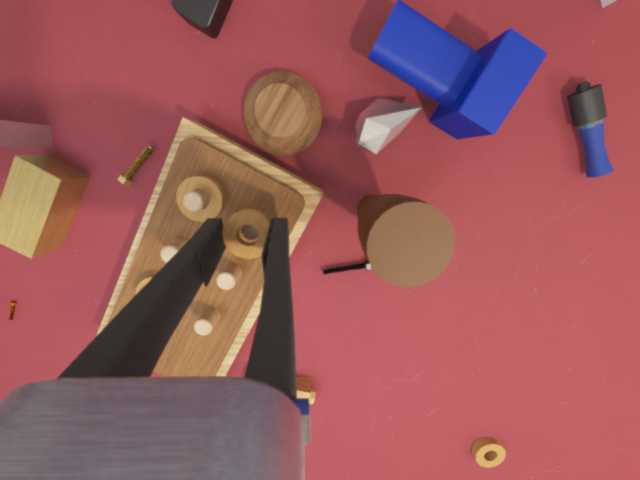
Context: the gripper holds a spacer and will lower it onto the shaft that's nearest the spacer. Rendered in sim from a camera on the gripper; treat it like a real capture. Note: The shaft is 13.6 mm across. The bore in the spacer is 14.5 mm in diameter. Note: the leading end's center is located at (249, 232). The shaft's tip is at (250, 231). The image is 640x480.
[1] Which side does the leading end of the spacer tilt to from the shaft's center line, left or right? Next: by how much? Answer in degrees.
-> Left, 3 degrees
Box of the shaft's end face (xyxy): [241, 222, 258, 239]
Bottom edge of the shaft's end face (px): (250, 239)
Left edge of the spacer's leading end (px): (225, 232)
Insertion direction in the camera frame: [-0.01, -0.26, 0.97]
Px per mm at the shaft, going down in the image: 1.4
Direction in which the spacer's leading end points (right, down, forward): [-0.07, -0.26, 0.96]
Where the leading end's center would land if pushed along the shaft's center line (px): (250, 231)
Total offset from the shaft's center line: 0 mm
